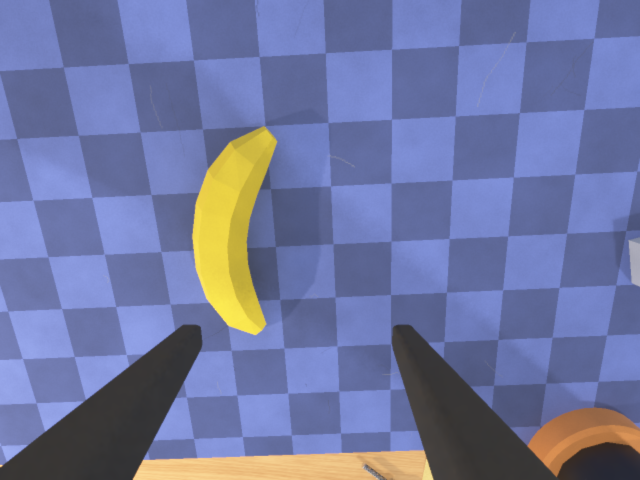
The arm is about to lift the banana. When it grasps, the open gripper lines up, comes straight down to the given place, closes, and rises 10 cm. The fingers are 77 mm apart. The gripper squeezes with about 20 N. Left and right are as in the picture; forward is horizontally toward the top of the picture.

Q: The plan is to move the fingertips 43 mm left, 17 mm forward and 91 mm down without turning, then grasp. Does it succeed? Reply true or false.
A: true

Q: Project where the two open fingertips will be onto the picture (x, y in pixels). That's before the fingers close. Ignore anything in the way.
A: [177, 237] and [298, 237]
